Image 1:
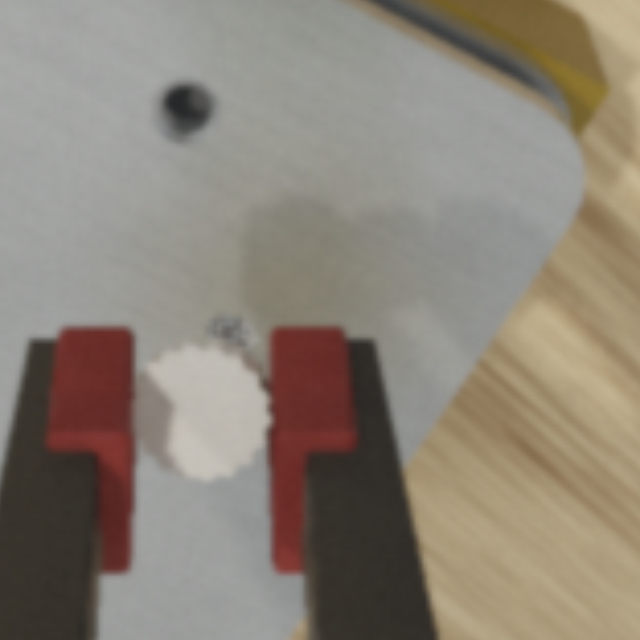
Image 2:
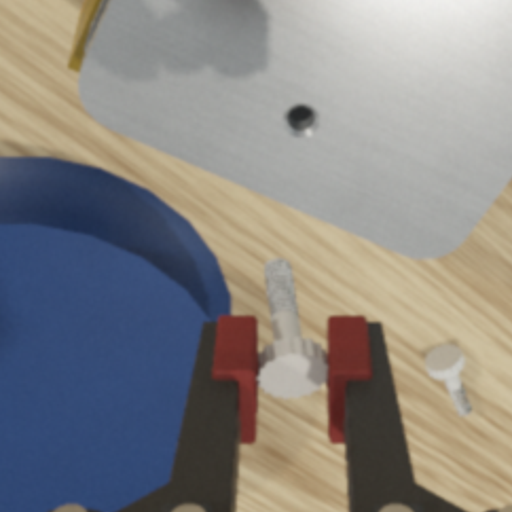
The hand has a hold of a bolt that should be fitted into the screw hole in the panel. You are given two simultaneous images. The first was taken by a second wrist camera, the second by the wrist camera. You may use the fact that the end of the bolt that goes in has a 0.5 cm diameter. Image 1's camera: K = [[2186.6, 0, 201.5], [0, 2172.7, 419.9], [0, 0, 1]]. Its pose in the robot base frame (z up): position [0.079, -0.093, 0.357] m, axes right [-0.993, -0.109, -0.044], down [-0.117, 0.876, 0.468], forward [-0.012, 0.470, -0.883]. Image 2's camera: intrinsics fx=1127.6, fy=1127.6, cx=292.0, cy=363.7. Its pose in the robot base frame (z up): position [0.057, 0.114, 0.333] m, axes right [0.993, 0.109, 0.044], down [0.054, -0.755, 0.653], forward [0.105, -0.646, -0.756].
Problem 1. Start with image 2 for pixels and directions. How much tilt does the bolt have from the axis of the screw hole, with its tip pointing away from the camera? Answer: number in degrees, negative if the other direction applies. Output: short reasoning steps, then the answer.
Tip at (277, 267)
20 mm back along its center line: (290, 353)
If it were straight, that would be at (281, 338)
The difference has a component of 17.2 px away from the camera
At about 4.61 px/mm, that's 17.2 / 4.61 = 3.7 mm
Its rear end leans asin(3.7 / 20) = 11° that way, so its tip points toward the camera
Answer: -11
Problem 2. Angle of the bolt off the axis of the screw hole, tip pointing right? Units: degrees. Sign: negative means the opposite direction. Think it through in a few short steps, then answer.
Tip at (277, 267)
20 mm back along its center line: (290, 353)
If it were straight, that would be at (281, 338)
The difference has a component of 7.1 px right
At about 6.01 px/mm, that's 7.1 / 6.01 = 1.2 mm
Its rear end leans asin(1.2 / 20) = 3° that way, so its tip points left
Answer: -3
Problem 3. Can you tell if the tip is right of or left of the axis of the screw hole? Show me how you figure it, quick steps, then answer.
Tip at (277, 267), screw hole at (301, 120)
Gap along the axis ≈ 56.8 mm
Pushed straight in, it lands at (268, 113)
Its miss has a component of 32.0 px left
Scale that way ≈ 4.6 px/mm
Offset = 32.0 / 4.6 = 7.0 mm
Answer: left
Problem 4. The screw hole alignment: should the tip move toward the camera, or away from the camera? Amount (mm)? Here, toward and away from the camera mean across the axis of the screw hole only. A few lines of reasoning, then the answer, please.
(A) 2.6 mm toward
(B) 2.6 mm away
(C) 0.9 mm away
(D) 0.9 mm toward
Image 2: tip at (277, 267), screw hole at (301, 120)
Image 1: tip at (230, 337), screw hole at (185, 112)
Let g be the gap along the axis, d the offset away from image 2's camera, and s the offset to the right in image 2
s ≈ -7.0 mm
In image 2 it looks 25.0 mm out along the axis: 0.48 g + 0.88 d + 0.03 s = 25.0
In image 1 it looks 20.5 mm out along the axis: 0.34 g - 0.92 d + 0.2 s = 20.5
Solving: g = 57.3 mm, d = -2.6 mm
Answer: B
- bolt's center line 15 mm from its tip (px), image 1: (212, 381)
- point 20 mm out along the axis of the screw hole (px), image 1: (176, 174)
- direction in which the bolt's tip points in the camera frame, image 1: [0.12, -0.30, 0.95]
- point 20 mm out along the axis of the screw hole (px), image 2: (306, 168)
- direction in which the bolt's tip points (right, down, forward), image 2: [-0.12, -0.78, 0.62]
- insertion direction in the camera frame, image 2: [-0.04, -0.65, 0.76]
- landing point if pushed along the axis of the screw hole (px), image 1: (246, 129)
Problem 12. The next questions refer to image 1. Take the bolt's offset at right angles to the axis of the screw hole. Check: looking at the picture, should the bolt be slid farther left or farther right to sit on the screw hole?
Farther left
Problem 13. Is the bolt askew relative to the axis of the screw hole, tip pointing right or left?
right
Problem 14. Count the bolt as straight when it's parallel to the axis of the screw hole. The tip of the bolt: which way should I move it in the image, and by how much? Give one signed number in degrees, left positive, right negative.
5°
